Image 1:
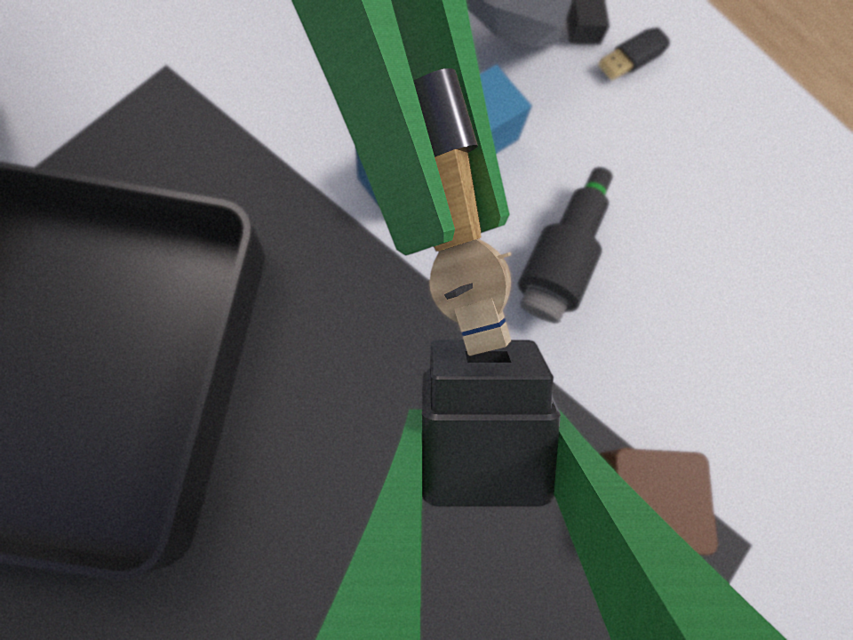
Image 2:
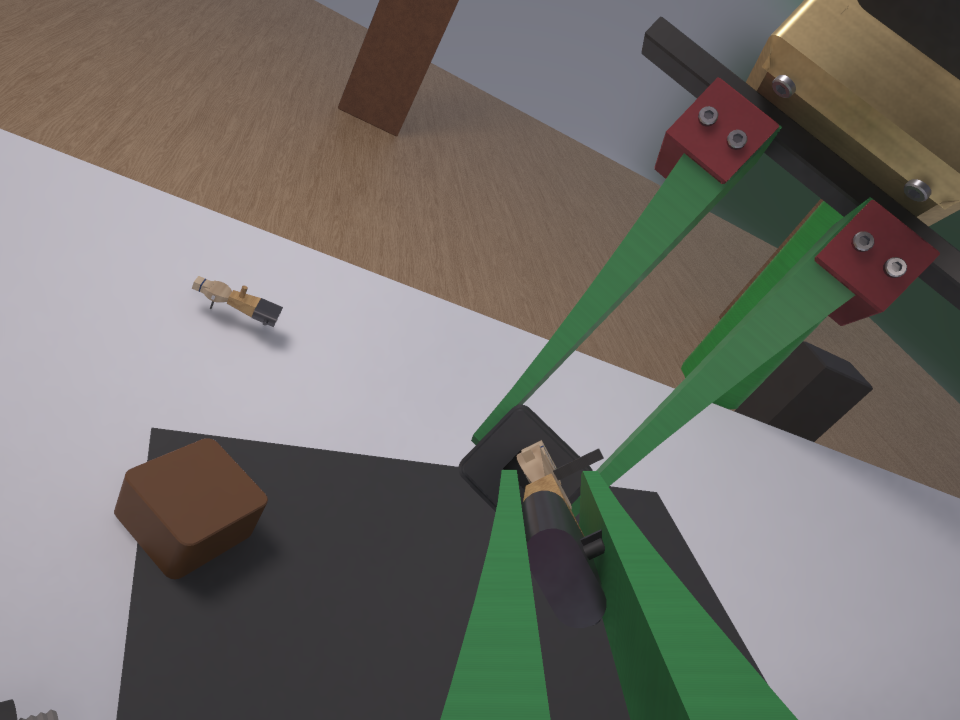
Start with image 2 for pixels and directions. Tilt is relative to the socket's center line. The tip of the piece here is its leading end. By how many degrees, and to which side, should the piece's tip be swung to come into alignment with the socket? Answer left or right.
3 degrees, right
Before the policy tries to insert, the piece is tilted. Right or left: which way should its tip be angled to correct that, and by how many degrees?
Right, 3 degrees
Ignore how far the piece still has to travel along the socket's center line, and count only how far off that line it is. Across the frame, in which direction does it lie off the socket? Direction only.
right
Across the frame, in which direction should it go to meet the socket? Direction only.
left
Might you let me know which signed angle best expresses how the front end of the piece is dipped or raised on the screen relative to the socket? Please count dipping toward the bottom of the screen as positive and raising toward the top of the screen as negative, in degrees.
-21°
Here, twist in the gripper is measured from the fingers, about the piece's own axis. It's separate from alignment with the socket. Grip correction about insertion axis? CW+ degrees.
+28°
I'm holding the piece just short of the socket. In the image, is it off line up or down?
up
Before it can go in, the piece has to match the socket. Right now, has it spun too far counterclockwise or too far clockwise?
clockwise
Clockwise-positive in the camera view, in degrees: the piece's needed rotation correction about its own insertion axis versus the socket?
-18°
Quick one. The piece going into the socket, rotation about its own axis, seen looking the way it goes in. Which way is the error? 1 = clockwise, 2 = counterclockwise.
1
